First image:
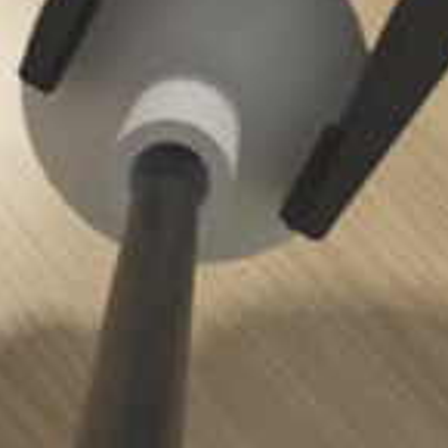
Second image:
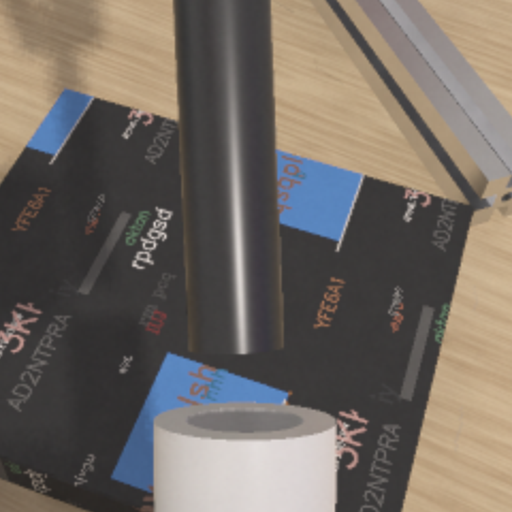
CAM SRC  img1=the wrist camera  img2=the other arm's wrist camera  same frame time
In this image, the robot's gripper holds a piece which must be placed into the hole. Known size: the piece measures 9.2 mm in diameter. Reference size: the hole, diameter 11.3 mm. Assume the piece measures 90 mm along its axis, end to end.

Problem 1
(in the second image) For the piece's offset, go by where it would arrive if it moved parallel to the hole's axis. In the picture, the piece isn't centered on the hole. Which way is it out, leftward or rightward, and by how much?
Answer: Leftward, 1 mm
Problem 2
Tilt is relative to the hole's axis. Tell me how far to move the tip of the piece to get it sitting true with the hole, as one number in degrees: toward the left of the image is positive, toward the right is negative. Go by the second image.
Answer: 3°
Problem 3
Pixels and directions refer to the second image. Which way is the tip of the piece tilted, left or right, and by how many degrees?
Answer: Right, 3 degrees
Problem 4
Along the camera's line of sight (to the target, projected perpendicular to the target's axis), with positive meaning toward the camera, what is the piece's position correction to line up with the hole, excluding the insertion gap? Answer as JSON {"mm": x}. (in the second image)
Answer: {"mm": 1}
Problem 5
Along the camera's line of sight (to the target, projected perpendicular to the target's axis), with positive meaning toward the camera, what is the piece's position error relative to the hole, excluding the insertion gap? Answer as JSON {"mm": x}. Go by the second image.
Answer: {"mm": -1}
